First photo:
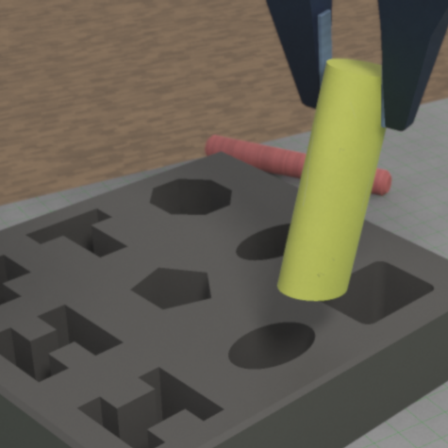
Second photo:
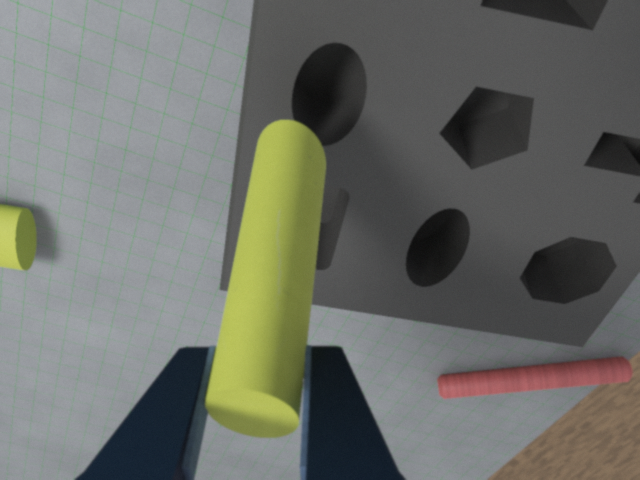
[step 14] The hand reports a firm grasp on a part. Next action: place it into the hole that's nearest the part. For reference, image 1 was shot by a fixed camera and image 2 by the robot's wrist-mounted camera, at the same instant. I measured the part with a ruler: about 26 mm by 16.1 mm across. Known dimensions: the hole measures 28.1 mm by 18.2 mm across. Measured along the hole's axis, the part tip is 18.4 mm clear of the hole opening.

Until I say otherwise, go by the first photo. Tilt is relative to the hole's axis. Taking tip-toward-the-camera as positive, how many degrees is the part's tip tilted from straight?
11 degrees

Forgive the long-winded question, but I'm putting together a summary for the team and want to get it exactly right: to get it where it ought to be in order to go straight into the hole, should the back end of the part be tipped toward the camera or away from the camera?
Toward

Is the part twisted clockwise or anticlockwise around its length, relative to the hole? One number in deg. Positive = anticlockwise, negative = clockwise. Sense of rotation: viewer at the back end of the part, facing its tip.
13

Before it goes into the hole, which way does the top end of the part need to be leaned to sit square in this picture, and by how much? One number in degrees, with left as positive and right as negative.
11°

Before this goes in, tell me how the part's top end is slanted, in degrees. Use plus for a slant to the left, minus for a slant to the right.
-11°

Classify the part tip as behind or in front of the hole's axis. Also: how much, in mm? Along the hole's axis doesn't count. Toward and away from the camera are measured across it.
Behind, 1.2 mm

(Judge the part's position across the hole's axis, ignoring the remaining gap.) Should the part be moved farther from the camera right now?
No

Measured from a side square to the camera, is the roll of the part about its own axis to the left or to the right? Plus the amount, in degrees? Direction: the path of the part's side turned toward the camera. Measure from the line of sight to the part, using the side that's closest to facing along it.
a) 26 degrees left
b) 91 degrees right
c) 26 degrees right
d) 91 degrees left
a
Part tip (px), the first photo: [313, 286]
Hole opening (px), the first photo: [272, 344]
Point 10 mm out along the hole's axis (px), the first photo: [272, 314]
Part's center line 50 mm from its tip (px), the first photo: [355, 105]
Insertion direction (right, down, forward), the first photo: [-0.07, 0.83, 0.55]
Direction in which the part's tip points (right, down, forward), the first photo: [-0.25, 0.90, 0.36]
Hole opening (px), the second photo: [328, 97]
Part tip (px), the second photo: [291, 161]
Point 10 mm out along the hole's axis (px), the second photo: [327, 116]
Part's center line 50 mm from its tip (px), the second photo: [260, 364]
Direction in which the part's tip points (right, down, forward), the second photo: [0.08, -0.82, 0.57]
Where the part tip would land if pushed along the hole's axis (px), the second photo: [296, 122]
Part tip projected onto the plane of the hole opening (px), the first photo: [311, 342]

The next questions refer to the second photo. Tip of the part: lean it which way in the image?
Left

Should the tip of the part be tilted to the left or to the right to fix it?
The tip should be tilted to the left.

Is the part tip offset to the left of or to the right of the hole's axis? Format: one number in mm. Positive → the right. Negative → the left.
-7.6

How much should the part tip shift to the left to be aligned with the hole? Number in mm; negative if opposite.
-7.6
